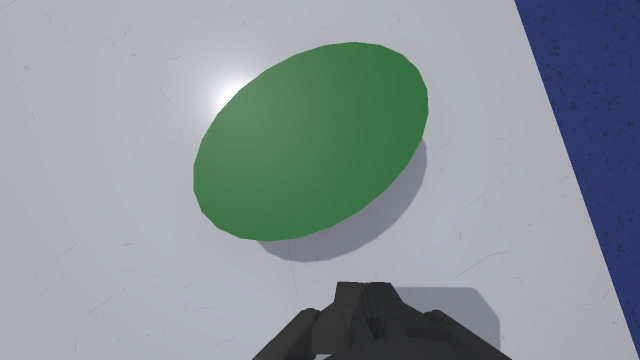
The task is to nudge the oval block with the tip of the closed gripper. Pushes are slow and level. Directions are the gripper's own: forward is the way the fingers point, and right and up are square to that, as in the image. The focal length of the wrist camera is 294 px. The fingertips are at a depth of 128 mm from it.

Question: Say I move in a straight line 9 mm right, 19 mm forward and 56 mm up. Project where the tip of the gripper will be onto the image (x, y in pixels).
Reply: (382, 160)

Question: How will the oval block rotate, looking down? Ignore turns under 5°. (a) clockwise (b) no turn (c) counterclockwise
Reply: c
